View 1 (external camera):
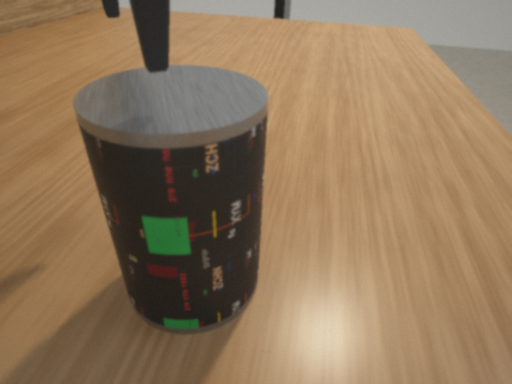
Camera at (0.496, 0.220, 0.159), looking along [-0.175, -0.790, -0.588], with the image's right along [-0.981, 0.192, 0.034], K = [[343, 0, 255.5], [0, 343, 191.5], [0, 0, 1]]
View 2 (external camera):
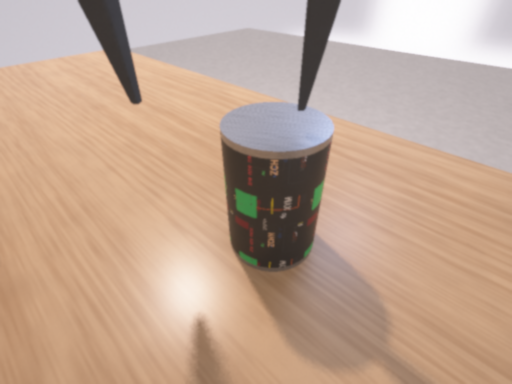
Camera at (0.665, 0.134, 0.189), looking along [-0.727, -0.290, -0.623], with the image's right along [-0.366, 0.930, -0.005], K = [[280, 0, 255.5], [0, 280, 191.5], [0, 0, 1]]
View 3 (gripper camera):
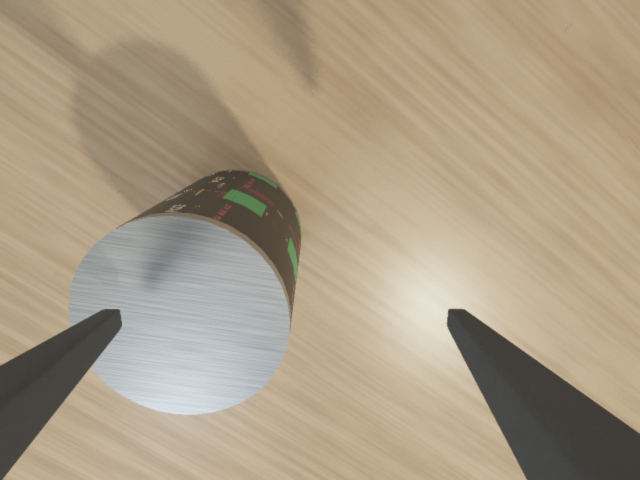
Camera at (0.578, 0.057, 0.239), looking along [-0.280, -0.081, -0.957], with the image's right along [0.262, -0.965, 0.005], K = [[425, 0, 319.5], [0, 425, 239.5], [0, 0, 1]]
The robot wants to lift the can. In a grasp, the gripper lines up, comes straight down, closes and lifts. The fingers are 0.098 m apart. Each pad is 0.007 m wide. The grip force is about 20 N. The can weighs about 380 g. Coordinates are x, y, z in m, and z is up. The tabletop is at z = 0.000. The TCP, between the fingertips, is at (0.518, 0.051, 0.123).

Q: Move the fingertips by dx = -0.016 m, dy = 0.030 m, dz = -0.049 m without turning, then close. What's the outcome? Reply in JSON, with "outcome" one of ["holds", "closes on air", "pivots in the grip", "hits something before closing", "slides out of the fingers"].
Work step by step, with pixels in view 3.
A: Open fingertips: (96, 279) and (332, 278)
Their height above the table: 0.074 m
Way in: clear.
The fingers overlap it by 0.036 m from their tips.
Width at the pads: 0.073 m
Once gripped, the pads press on it head-on.
Weight: about 380 g
Center of mass: (217, 265), 0.002 m horizontally from the middle of where it's gripped
The pads can hold that.
Answer: {"outcome": "holds"}
